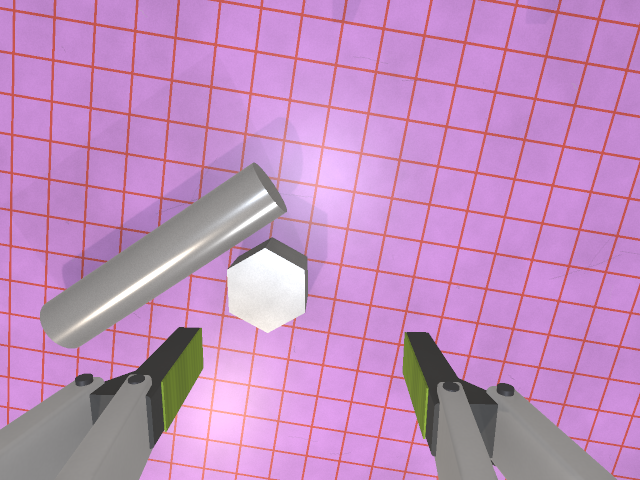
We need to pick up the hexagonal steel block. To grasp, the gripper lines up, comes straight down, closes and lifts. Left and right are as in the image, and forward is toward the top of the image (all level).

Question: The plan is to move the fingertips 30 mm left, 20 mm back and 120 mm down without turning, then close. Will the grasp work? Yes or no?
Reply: Yes

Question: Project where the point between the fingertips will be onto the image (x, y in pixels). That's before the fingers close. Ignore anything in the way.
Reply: (270, 295)

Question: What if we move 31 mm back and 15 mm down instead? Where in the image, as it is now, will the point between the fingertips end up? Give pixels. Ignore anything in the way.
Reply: (304, 401)

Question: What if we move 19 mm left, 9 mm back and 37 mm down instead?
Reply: (266, 331)

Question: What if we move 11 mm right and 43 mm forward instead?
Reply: (332, 241)

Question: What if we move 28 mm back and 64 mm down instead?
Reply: (310, 345)
